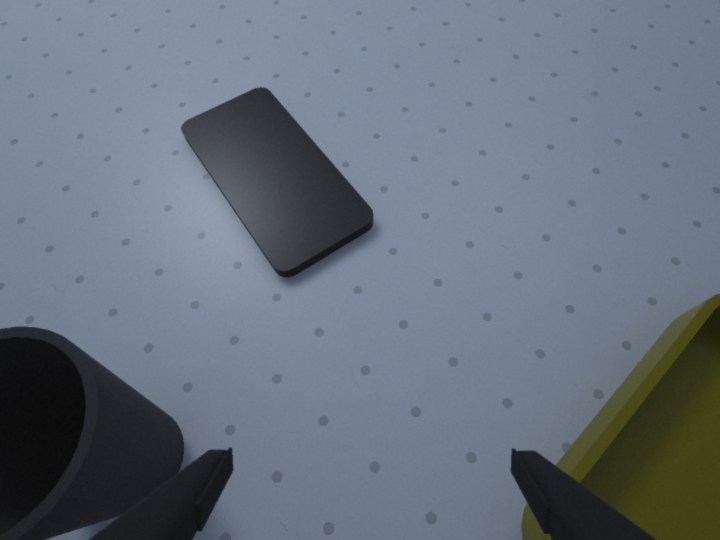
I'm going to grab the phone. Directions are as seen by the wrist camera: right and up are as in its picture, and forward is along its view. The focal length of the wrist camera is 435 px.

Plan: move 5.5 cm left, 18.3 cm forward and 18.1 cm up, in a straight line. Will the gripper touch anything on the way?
No.
